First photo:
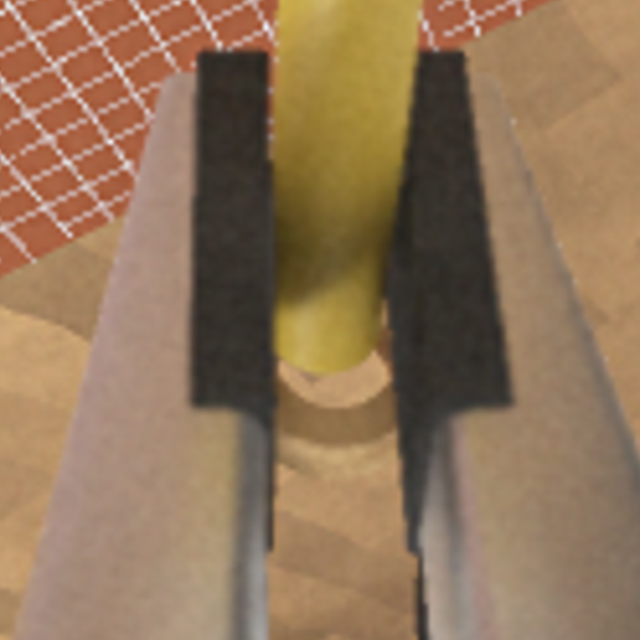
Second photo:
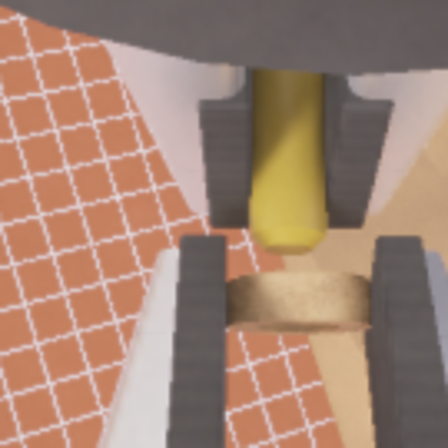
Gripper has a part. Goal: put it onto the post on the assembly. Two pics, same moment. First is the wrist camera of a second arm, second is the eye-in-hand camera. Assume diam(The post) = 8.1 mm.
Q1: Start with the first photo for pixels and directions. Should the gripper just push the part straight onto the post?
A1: Not yet. Swing the part's rear end 5 deg towards the camera, pivoting on its leading end. Move the part 0.001 m left and 0.001 m towards the camera. Then slide it straight on.
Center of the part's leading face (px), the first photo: (335, 353)
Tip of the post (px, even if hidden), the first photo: (322, 336)
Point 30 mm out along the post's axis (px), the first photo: (307, 530)
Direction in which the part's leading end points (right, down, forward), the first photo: [0.00, -0.56, -0.83]
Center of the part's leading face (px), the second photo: (298, 281)
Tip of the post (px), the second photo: (288, 249)
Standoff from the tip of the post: 0.003 m
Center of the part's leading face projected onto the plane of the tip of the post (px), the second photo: (298, 251)
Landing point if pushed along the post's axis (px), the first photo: (337, 328)
